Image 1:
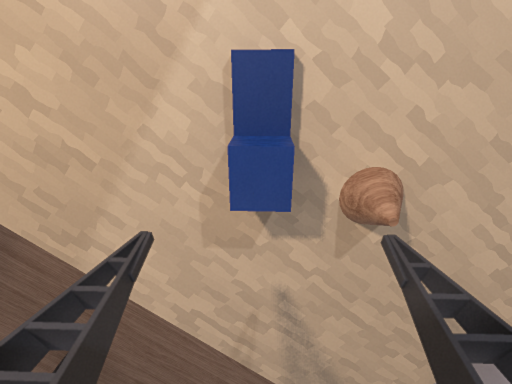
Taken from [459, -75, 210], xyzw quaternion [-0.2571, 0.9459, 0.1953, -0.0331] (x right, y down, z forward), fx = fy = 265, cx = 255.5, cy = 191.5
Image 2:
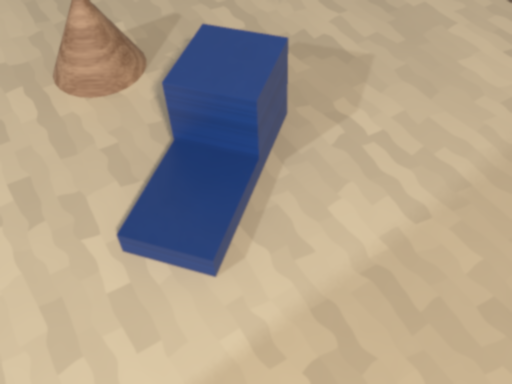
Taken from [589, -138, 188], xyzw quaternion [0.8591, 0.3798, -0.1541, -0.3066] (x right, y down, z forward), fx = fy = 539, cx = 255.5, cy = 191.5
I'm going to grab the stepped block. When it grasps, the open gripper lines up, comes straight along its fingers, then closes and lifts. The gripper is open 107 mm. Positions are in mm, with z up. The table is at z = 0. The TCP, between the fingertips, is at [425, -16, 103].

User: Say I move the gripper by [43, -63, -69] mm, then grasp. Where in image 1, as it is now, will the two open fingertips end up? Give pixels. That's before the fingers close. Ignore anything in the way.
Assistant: [169, 65] and [348, 63]

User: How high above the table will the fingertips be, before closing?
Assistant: 34 mm

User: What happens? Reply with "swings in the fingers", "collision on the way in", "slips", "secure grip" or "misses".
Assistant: misses
